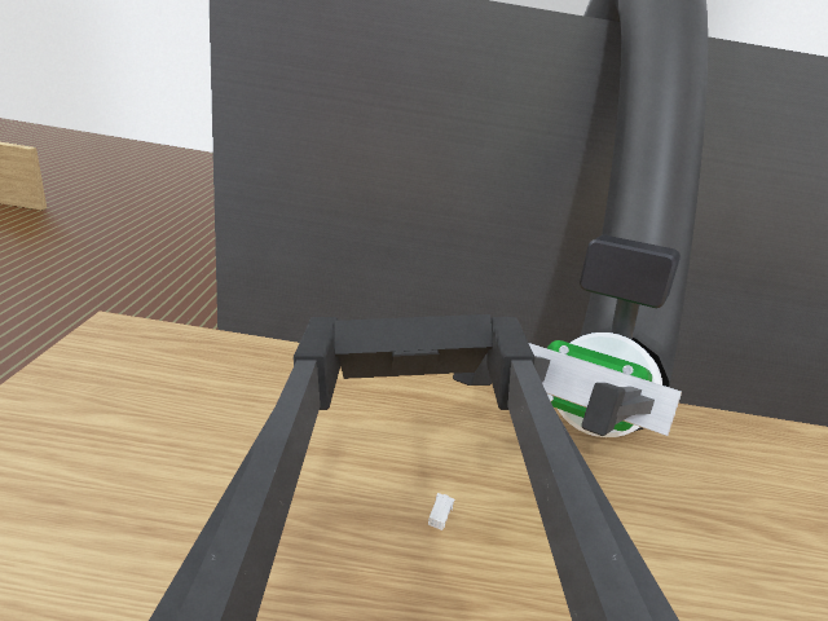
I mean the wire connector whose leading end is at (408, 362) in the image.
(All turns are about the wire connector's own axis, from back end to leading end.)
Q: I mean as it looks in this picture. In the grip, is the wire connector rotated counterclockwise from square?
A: Yes
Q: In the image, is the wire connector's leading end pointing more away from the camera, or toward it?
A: Away
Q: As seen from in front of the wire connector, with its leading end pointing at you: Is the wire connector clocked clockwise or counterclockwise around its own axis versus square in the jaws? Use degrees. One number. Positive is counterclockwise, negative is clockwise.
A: -4
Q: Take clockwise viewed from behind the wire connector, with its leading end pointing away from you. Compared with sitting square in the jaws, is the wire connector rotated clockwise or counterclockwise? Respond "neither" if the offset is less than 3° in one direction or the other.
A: Counterclockwise
